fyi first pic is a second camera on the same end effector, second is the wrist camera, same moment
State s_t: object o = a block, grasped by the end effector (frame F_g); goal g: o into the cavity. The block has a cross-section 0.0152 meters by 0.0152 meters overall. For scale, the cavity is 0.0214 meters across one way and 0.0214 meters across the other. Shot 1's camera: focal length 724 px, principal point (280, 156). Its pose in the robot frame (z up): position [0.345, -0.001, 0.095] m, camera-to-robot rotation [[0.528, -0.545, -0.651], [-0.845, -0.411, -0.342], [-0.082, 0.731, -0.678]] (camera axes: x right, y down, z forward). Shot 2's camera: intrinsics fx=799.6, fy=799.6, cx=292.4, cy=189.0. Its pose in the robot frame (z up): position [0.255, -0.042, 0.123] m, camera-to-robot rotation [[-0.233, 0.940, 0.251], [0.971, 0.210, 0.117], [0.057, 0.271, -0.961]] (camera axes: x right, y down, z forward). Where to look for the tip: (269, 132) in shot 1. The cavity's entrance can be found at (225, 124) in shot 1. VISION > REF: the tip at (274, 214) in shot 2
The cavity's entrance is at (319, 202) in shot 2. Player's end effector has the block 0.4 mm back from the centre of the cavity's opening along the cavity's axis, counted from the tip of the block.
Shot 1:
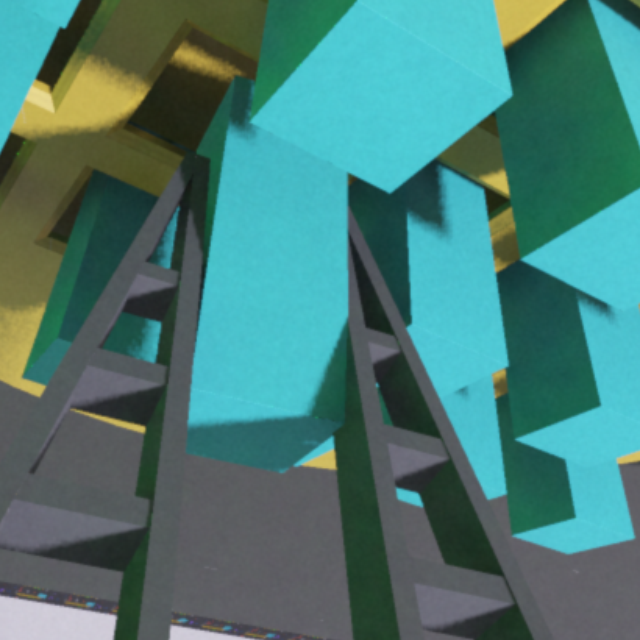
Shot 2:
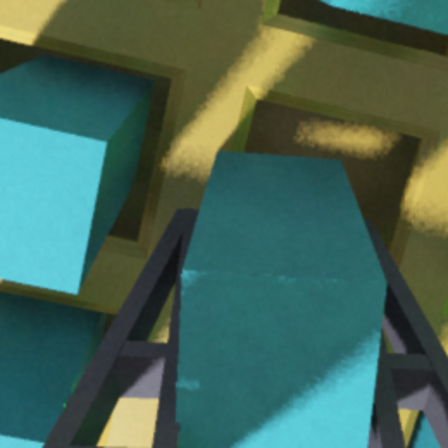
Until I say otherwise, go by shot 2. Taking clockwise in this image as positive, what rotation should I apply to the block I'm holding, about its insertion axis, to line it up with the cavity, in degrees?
+9°
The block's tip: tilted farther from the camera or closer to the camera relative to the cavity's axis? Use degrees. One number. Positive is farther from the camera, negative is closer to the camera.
1
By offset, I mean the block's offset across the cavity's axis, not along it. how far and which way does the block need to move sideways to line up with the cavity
5.9 mm right
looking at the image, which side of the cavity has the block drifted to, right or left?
left
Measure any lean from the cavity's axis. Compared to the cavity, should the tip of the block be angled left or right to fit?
Left.
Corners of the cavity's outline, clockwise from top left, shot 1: (191, 33), (338, 113), (253, 196), (120, 135)
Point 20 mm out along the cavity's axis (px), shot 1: (202, 247)
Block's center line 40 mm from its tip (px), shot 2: (277, 367)
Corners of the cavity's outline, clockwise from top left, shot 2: (256, 100), (424, 140), (378, 296), (217, 262)
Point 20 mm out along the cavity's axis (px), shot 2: (337, 259)
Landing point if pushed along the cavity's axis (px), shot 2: (274, 213)
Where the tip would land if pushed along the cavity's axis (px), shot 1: (269, 130)
